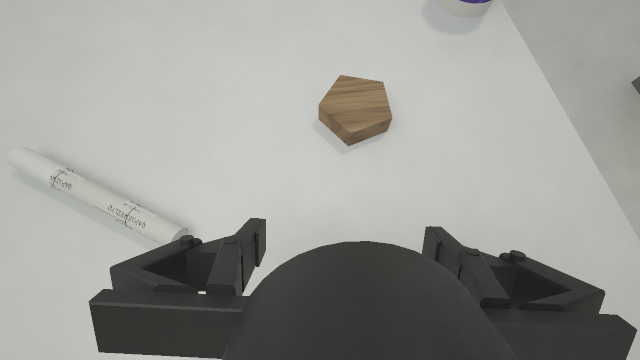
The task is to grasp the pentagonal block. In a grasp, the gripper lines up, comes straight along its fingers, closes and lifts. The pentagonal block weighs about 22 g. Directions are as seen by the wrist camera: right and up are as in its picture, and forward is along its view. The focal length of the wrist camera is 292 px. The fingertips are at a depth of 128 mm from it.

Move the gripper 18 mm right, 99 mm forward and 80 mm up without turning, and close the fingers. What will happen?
It's held firmly, and lifts cleanly.

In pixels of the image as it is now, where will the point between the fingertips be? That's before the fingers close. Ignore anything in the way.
(357, 109)
